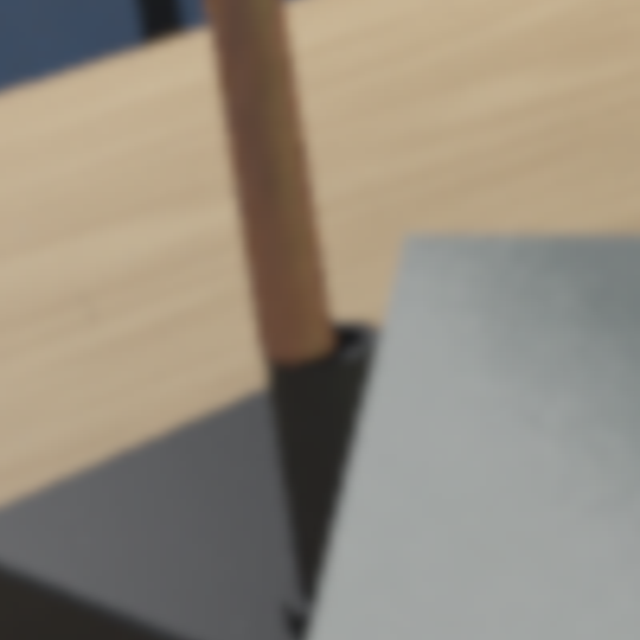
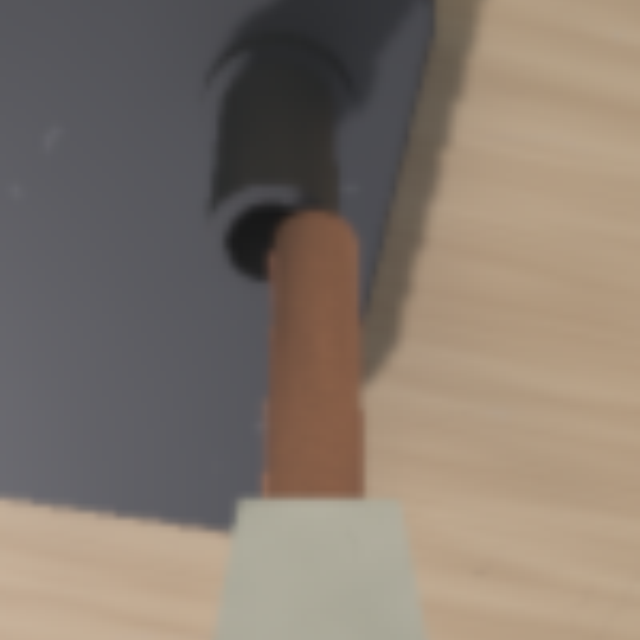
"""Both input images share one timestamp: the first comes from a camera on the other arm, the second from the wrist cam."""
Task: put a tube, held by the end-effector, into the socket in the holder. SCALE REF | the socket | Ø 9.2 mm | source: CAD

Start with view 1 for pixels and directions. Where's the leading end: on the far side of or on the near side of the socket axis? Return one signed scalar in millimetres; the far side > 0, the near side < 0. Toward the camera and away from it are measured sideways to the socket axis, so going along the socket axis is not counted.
-3.3
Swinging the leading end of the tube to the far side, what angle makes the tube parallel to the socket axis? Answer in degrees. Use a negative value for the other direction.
0
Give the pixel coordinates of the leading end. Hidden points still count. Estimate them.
(297, 346)
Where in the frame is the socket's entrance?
(322, 342)
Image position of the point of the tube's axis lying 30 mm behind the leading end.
(256, 75)
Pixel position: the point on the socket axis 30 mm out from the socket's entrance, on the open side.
(282, 73)
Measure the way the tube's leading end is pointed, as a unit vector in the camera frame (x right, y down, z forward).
[0.12, 0.96, 0.24]
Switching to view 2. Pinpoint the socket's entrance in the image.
(271, 243)
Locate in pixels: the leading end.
(315, 247)
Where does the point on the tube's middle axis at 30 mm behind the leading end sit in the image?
(314, 433)
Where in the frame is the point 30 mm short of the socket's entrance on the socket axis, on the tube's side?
(263, 426)
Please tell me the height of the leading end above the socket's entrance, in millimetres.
1.2 mm
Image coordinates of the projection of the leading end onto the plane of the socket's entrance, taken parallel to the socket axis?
(315, 241)
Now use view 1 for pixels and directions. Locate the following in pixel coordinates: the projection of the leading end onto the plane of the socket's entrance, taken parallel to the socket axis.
(299, 357)
